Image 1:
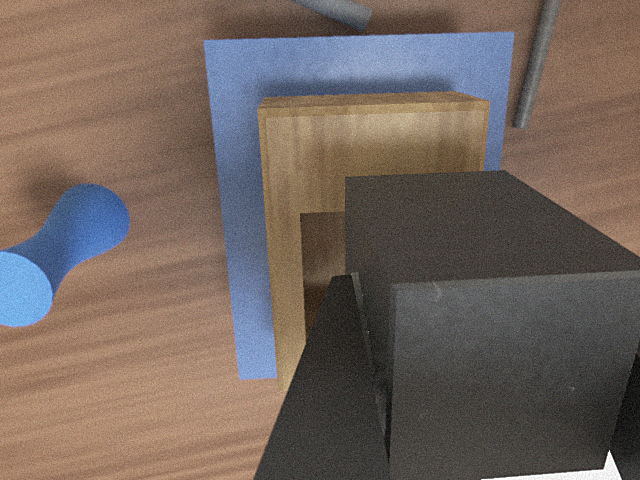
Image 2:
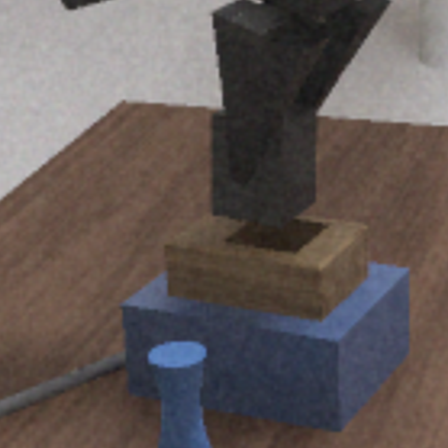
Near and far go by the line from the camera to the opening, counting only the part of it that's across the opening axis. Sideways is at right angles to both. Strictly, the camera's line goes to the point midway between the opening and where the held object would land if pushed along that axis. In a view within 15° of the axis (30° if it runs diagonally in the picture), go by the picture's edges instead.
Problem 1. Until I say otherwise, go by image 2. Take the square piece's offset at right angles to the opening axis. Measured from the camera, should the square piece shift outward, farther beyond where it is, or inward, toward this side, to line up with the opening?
Inward
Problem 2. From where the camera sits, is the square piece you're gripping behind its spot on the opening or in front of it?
Behind
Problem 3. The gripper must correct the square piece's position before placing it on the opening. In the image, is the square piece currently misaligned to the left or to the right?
To the left
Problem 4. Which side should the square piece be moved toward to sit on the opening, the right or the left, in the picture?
right
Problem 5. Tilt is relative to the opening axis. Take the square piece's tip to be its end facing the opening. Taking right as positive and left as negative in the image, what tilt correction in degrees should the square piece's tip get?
2°
